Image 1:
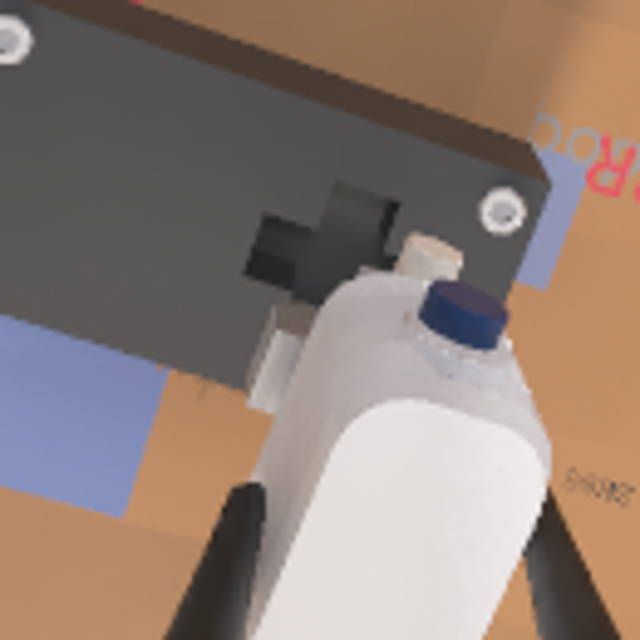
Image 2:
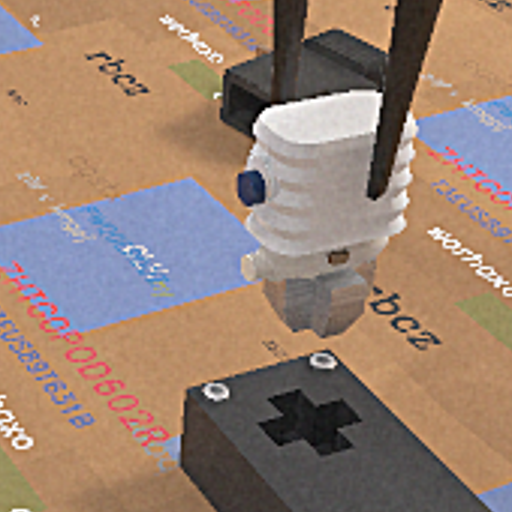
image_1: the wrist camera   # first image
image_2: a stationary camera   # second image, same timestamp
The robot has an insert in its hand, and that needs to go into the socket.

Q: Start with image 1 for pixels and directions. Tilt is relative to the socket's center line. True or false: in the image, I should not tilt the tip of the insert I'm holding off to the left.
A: True

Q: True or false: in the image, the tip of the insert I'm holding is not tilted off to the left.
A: False

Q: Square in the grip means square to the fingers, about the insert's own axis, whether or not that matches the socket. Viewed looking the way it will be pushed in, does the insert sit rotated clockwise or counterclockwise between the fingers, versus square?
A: clockwise

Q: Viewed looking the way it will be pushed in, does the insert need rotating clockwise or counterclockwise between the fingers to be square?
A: counterclockwise

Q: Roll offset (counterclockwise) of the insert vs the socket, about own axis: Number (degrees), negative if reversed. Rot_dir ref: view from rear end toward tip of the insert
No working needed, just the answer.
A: -2
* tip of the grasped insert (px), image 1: [356, 345]
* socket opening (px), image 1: [338, 272]
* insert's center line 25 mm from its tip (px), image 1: [371, 436]
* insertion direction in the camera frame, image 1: [-0.07, -0.26, 0.96]
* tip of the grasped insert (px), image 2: [314, 319]
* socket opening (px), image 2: [310, 422]
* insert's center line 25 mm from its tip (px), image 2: [324, 228]
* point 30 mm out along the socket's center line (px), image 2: [323, 323]
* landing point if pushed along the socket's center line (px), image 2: [301, 419]
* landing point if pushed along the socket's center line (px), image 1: [352, 267]
